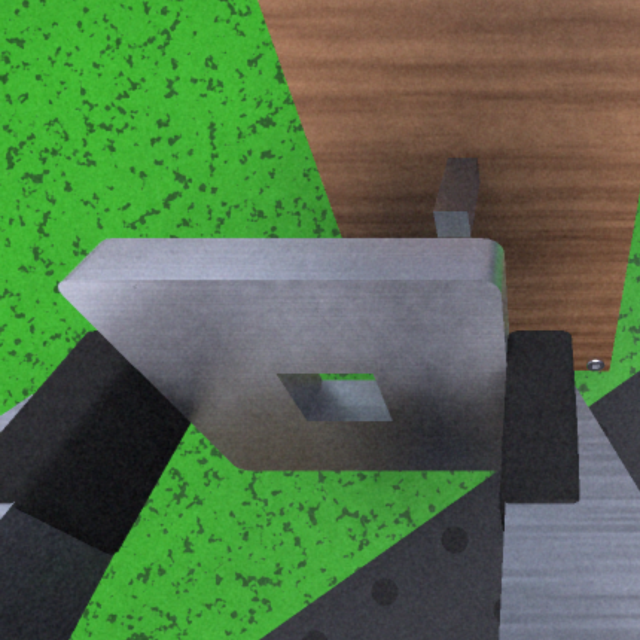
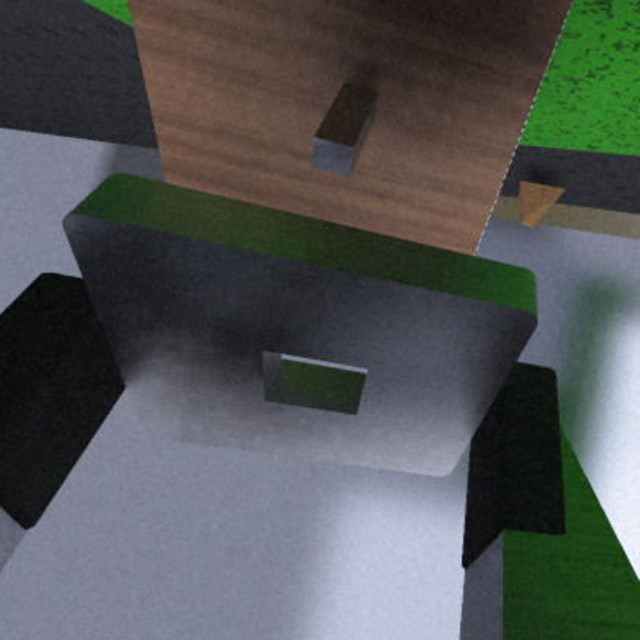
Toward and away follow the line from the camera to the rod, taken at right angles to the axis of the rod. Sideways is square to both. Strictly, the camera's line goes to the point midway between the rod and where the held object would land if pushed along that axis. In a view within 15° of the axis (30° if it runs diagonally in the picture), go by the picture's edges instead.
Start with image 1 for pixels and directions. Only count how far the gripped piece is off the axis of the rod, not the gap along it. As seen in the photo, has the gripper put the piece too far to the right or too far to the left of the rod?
It has put it too far to the left.
